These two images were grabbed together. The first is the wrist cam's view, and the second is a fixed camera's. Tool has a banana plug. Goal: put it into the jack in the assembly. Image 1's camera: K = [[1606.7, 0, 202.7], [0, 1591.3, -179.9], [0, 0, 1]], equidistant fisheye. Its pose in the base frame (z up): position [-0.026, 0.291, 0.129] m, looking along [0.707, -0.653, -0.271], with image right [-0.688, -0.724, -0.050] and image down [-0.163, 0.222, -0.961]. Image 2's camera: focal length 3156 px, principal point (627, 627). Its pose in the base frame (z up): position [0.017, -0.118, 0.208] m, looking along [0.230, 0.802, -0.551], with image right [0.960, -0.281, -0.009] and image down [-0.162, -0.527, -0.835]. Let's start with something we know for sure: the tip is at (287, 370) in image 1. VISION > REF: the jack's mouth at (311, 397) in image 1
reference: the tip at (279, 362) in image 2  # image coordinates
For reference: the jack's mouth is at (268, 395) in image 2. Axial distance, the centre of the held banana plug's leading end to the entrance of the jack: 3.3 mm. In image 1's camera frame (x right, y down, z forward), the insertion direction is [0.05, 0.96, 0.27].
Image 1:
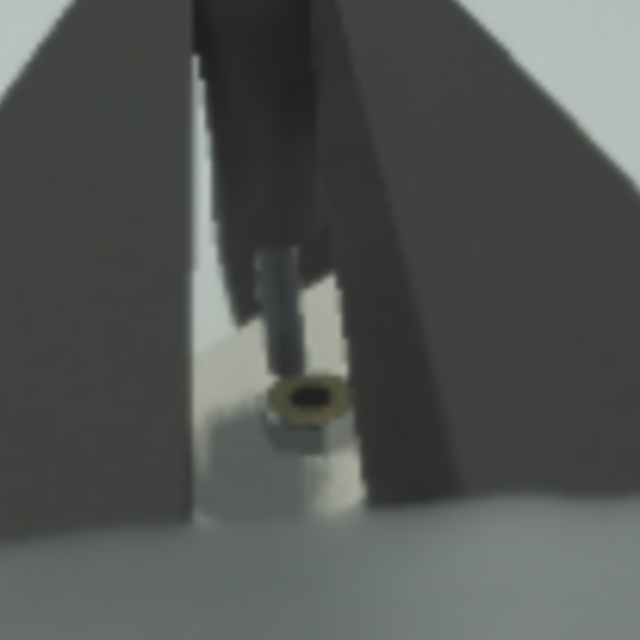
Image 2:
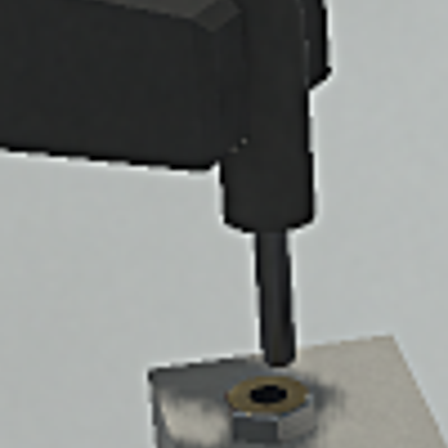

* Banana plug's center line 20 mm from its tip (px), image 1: (270, 202)
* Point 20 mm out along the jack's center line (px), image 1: (306, 229)
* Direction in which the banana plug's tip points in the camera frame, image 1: [0.10, 0.95, 0.29]
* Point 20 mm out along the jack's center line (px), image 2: (255, 237)
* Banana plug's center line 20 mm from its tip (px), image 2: (268, 199)
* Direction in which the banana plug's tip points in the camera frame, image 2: [0.01, 0.87, 0.50]
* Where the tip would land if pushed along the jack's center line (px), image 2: (281, 387)
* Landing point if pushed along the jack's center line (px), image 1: (288, 396)
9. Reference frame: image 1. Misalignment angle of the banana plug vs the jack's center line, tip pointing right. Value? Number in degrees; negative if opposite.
3
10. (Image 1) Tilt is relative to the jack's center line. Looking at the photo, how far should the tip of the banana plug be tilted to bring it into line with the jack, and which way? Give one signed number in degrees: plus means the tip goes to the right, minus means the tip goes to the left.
-3°
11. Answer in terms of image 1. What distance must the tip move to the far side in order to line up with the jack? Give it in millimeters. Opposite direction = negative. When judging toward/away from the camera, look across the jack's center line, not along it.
-0.3
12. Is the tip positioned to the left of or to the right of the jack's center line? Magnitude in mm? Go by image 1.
2.2 mm left
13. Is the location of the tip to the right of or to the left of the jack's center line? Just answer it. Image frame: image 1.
Left
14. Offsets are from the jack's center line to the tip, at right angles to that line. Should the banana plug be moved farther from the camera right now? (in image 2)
No
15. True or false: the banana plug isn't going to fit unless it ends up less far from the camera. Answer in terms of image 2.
True
